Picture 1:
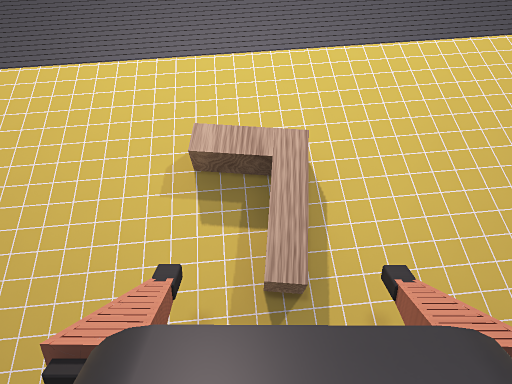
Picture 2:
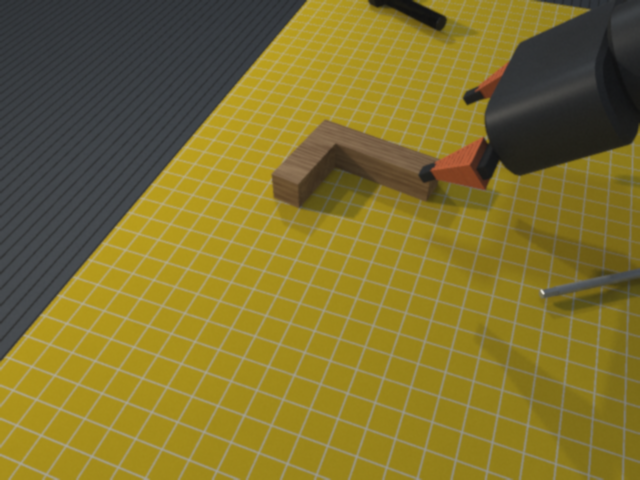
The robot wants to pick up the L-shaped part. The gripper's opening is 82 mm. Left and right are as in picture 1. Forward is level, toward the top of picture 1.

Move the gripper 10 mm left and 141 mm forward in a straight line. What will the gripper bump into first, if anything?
Nothing
